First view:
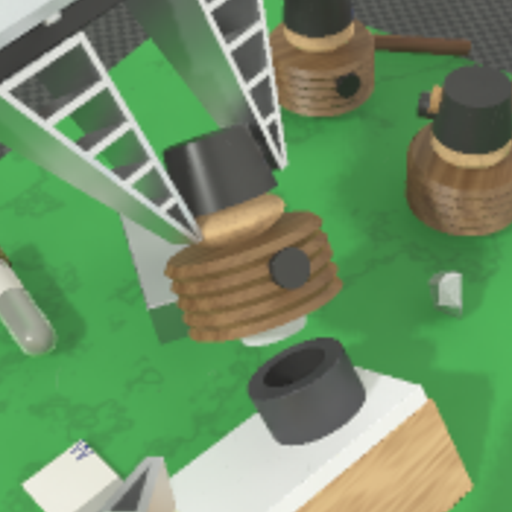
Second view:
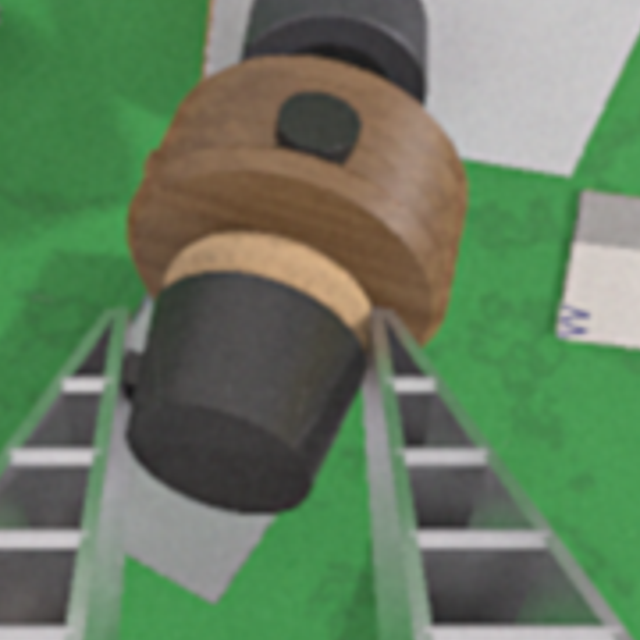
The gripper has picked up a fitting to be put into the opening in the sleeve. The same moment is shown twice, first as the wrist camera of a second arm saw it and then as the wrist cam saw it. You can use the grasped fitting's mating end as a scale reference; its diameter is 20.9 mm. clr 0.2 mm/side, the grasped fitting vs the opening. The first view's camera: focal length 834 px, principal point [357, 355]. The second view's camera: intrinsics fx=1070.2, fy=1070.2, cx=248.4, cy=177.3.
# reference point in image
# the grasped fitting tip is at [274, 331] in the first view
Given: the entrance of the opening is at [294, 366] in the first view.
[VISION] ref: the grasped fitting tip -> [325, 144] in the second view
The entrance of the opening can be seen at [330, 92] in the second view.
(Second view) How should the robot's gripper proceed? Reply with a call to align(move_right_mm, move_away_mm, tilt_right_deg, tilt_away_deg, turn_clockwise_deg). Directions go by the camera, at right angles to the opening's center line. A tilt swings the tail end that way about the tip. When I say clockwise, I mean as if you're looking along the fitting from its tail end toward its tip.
align(-0.1, 0.0, 9, 0, 0)
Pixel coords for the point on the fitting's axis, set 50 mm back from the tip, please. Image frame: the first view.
[217, 174]
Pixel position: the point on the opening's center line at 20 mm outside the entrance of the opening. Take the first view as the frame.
[265, 313]
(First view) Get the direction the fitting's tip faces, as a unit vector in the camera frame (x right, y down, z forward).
[0.29, 0.89, 0.35]
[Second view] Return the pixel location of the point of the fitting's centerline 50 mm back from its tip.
[240, 392]
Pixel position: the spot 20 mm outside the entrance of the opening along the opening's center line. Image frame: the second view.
[322, 172]
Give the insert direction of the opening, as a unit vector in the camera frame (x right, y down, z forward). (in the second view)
[0.12, -0.70, 0.70]
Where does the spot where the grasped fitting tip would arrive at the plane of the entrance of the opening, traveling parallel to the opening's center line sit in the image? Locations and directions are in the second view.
[331, 92]
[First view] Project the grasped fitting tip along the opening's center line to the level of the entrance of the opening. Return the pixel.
[294, 367]
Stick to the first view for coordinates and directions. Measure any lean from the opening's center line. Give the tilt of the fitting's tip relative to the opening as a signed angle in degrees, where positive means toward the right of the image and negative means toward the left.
-8°
